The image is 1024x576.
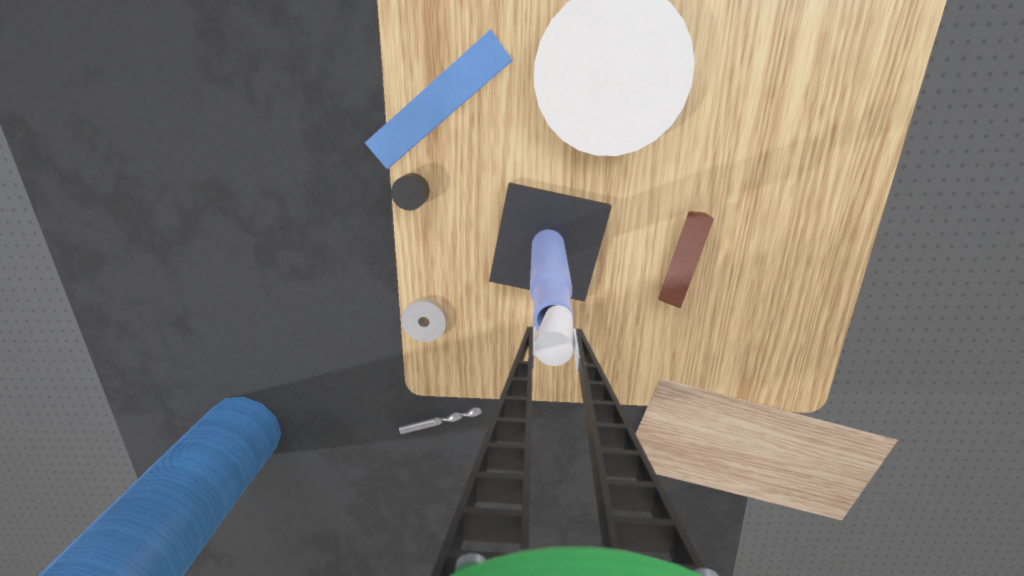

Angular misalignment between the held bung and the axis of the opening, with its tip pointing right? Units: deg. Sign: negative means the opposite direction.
+6.2
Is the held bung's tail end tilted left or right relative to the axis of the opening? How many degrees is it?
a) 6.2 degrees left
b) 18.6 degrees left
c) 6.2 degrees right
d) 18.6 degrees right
a
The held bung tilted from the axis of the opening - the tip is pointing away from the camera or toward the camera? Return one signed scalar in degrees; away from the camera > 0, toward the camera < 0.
+0.7
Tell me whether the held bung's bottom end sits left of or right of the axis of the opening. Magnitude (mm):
Right, 3 mm
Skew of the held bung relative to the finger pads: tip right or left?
Right
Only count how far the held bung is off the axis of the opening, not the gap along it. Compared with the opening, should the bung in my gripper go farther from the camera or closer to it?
It should go farther from the camera.
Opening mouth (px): (552, 319)
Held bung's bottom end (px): (558, 317)
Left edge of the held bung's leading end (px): (545, 318)
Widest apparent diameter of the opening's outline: 32 px
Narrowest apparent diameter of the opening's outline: 28 px
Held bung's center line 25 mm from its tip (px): (554, 344)
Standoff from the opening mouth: 8 mm
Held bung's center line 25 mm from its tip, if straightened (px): (561, 344)
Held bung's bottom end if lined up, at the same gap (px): (553, 327)
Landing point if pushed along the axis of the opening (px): (557, 310)
